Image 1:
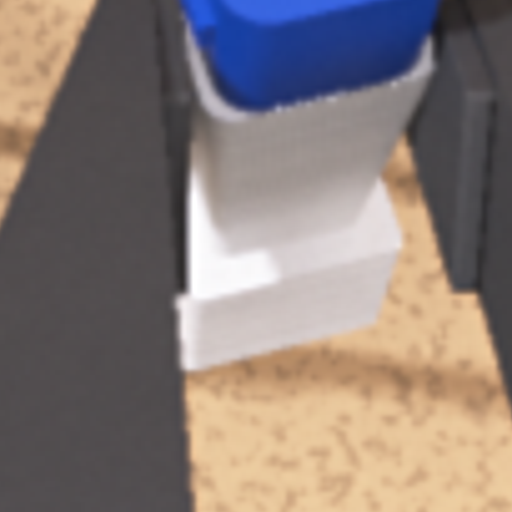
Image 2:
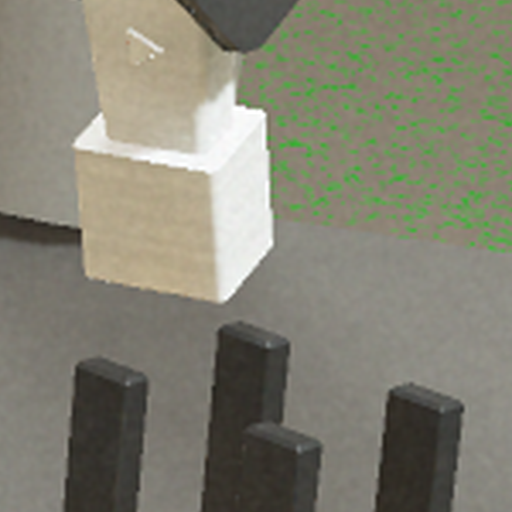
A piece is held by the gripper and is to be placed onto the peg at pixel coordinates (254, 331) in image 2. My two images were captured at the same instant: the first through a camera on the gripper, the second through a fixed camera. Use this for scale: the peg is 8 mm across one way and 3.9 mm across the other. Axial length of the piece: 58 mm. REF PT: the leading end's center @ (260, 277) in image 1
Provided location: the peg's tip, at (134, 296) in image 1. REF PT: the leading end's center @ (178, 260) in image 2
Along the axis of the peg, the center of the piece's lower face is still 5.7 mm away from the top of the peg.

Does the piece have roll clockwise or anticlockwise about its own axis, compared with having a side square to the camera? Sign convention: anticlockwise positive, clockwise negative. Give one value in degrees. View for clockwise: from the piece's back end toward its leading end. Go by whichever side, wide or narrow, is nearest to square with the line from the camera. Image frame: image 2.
-27.6

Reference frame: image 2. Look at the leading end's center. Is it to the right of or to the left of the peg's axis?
Left

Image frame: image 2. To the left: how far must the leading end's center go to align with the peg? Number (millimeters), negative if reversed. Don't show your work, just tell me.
-9.1

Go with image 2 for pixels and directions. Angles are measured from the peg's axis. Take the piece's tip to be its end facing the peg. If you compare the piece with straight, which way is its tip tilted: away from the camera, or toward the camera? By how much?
Away from the camera, 15.5 degrees

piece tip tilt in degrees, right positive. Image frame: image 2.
7.8

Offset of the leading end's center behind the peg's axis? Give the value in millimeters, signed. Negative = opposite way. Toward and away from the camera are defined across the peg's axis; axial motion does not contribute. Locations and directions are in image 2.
5.4

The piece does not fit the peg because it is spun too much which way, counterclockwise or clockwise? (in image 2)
counterclockwise

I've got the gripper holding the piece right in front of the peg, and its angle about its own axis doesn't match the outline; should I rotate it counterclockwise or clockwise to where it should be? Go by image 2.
Rotate it 18.5° clockwise.

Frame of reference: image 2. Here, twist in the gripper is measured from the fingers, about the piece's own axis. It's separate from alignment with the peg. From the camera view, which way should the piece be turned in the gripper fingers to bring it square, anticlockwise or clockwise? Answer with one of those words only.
clockwise
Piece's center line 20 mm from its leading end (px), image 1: (277, 181)
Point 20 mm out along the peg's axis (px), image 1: (153, 277)
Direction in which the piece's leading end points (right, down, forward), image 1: [0.01, 0.48, 0.88]
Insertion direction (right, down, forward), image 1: [-0.05, 0.20, 0.98]
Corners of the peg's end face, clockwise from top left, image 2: (222, 325), (240, 320), (286, 337), (268, 341)
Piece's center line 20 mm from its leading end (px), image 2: (167, 105)
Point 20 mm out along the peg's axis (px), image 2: (271, 156)
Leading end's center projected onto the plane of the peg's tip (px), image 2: (174, 309)
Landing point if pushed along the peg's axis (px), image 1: (251, 282)

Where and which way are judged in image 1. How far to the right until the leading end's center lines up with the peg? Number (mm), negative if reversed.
-10.5
